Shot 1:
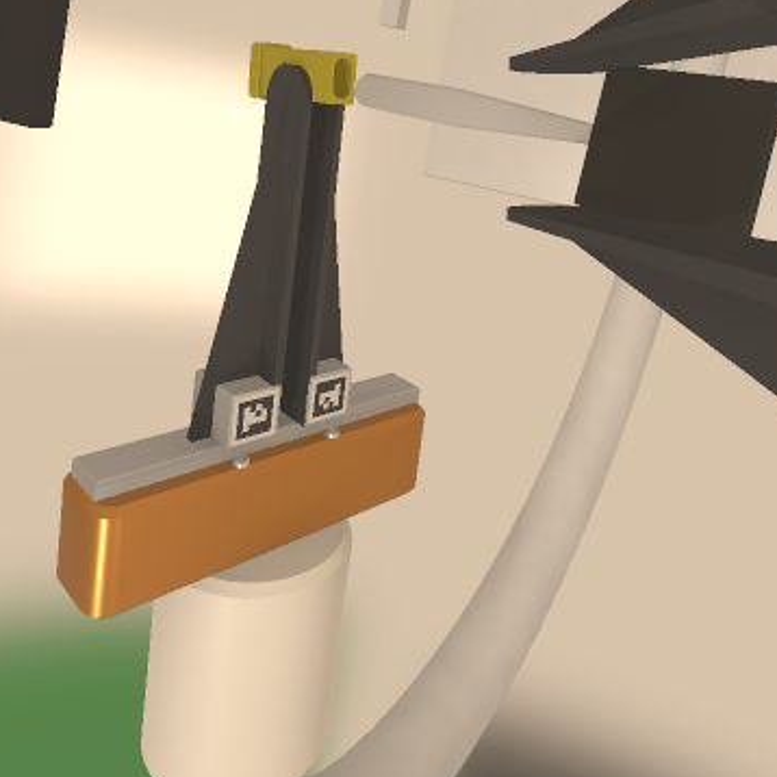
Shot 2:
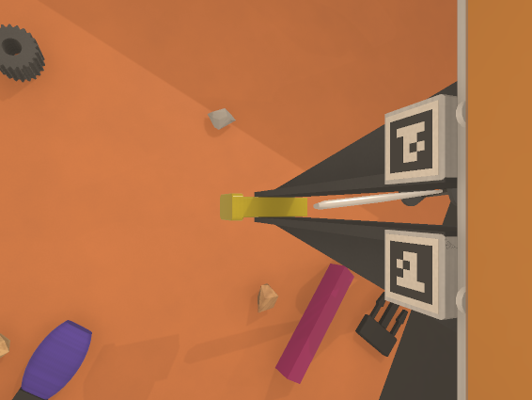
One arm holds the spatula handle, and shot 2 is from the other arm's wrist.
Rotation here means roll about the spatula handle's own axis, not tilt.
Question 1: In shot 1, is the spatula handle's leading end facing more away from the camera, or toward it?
Away
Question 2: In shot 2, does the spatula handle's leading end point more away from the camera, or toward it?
Toward
